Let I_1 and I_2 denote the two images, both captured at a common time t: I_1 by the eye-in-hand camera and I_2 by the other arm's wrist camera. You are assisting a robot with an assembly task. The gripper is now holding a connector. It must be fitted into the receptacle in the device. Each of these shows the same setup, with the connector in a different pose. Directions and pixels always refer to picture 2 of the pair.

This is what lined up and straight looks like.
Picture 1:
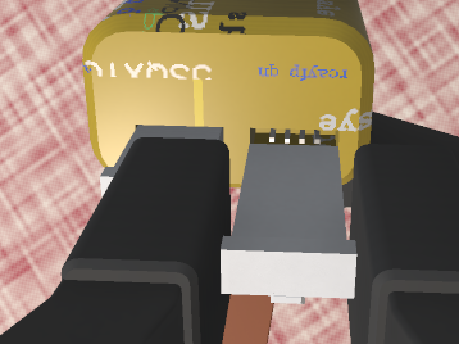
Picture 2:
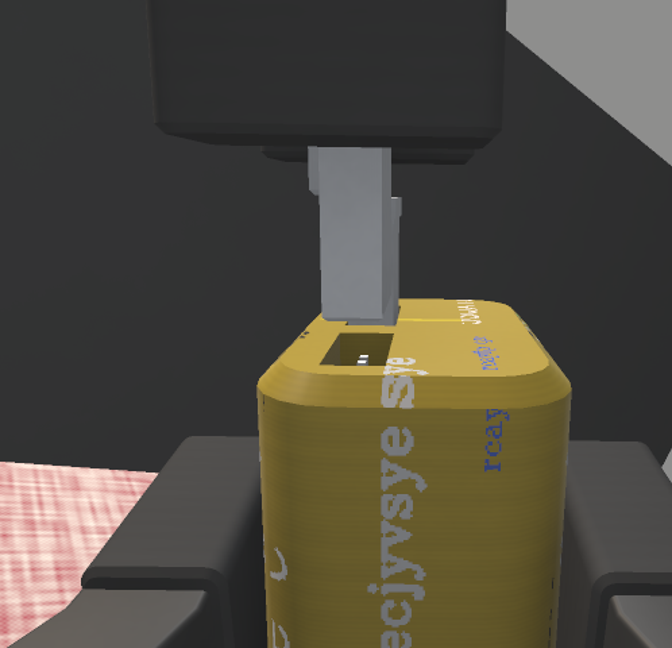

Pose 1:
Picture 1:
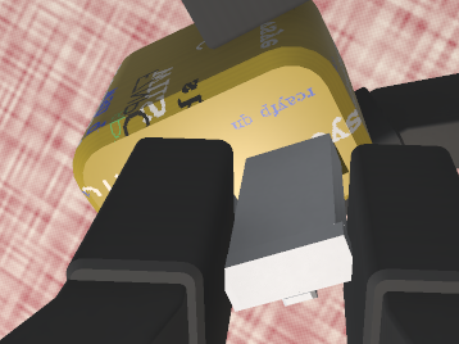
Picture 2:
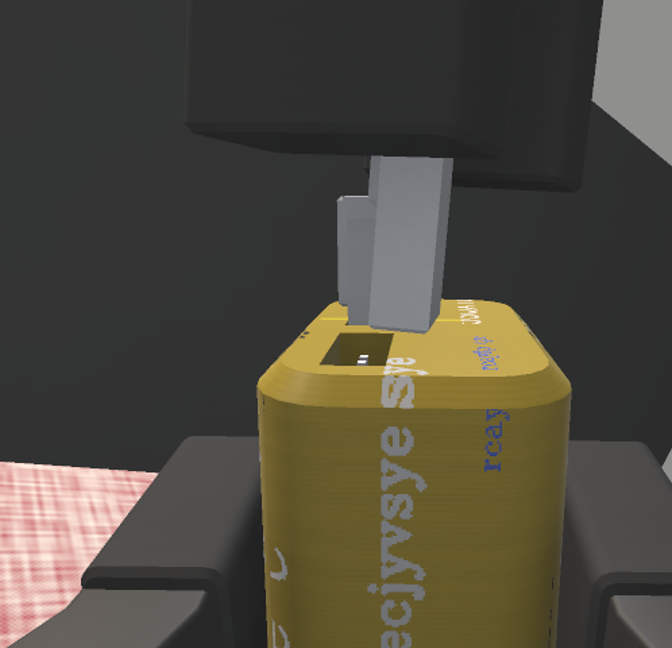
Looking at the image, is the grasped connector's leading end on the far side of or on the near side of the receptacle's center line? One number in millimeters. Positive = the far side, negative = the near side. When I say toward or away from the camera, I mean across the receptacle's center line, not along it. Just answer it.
-0.8
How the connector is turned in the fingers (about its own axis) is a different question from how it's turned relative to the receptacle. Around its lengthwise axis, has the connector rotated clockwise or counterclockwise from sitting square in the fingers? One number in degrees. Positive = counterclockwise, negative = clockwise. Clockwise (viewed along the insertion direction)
21
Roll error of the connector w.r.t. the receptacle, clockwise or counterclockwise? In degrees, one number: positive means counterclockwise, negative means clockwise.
-5
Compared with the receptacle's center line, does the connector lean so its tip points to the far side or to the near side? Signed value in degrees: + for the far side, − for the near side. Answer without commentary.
-3
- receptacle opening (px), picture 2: (360, 347)
